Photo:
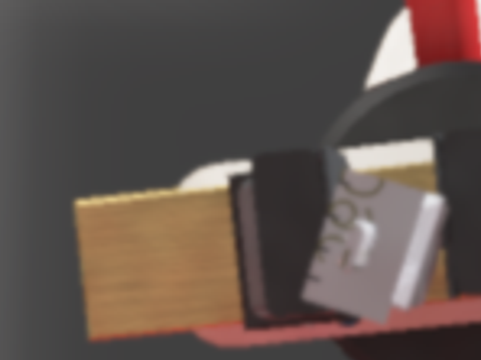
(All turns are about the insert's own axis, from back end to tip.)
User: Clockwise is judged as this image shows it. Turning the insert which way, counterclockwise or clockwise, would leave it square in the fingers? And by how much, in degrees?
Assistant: 24° counterclockwise
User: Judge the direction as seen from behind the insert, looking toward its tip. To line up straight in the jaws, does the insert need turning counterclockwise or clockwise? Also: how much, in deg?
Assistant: 24° clockwise
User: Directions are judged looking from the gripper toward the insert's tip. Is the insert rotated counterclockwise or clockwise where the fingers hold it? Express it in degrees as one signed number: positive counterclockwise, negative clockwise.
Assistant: 24
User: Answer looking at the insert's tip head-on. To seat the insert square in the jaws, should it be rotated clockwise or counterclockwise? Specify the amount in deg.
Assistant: 24° counterclockwise
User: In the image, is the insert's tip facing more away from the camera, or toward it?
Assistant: Toward
